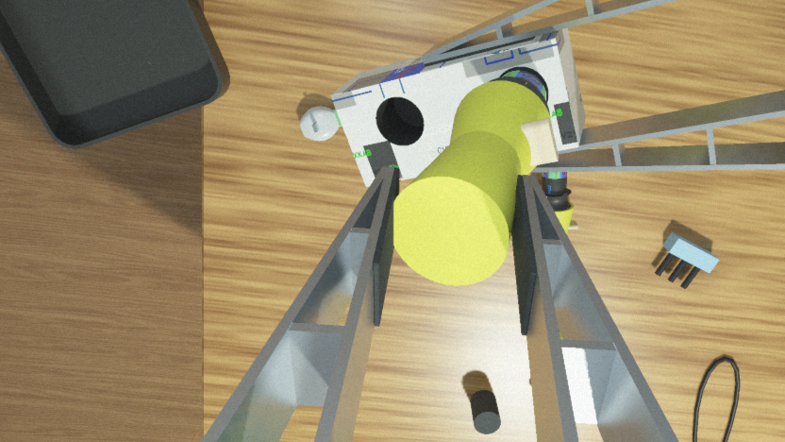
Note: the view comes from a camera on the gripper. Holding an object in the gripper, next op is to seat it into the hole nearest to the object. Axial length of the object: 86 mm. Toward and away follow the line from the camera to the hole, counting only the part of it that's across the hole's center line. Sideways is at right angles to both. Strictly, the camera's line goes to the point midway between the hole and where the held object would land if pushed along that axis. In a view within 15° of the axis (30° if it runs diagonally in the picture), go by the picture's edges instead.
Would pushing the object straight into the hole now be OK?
Yes. It's lined up and straight, so slide it straight in.
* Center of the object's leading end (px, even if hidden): (519, 96)
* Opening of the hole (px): (520, 94)
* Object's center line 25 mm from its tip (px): (504, 125)
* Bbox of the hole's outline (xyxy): [493, 66, 548, 121]
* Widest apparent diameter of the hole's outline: 55 px
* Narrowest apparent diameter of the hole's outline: 54 px
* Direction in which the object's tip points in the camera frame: [0.27, -0.54, 0.80]
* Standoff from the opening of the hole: 2.0 mm
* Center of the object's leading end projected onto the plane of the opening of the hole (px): (520, 94)
